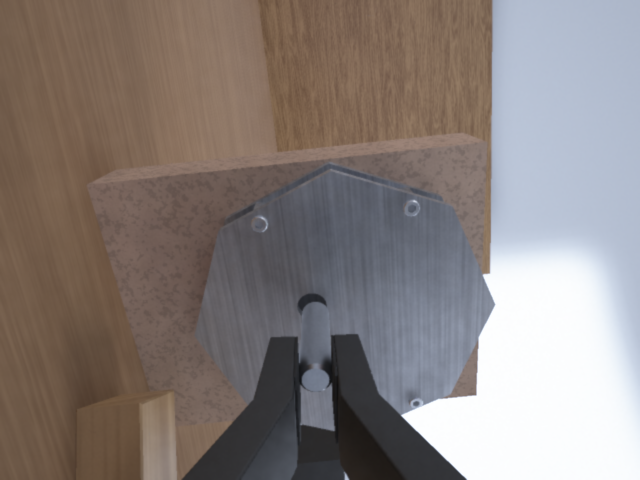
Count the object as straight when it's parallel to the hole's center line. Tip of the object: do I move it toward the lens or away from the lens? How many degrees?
Toward the lens, 2°
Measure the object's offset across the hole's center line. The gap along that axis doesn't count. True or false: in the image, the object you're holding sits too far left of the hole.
False
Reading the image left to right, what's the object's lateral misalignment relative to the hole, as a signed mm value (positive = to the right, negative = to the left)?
+1 mm
